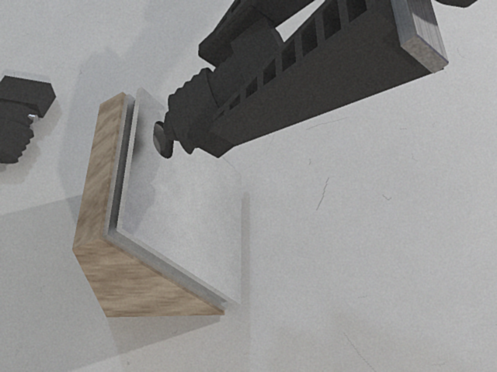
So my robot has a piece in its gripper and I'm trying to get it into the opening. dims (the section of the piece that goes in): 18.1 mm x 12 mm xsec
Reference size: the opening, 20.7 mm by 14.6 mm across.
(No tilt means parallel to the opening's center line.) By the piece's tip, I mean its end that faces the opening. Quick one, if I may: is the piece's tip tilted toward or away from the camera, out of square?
Toward

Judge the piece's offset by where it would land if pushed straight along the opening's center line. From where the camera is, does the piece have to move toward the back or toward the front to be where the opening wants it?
back

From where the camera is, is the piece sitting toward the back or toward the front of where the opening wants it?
front

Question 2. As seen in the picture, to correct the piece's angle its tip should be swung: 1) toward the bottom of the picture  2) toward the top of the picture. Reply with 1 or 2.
2

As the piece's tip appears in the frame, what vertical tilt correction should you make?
Tip tilted up

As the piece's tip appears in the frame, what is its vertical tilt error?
Tip tilted down
